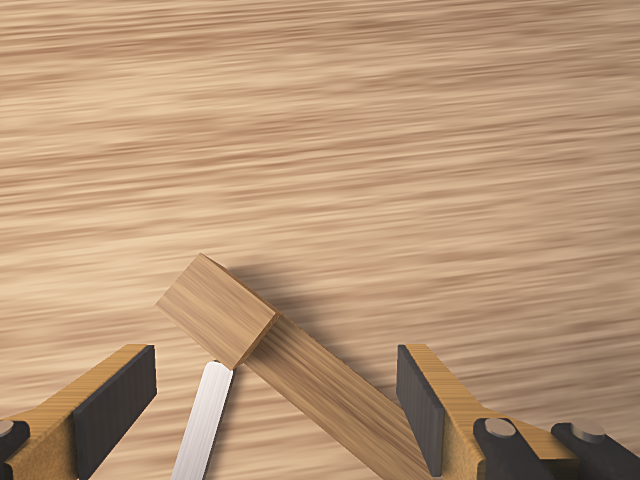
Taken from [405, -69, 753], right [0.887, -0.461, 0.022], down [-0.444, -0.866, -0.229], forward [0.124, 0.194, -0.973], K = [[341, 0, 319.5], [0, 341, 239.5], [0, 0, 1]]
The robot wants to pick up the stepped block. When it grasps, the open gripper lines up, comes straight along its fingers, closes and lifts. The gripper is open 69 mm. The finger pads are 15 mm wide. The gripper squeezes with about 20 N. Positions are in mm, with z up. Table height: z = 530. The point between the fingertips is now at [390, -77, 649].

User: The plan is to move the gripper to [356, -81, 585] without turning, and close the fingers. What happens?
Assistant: The fingers miss it, and close on air.
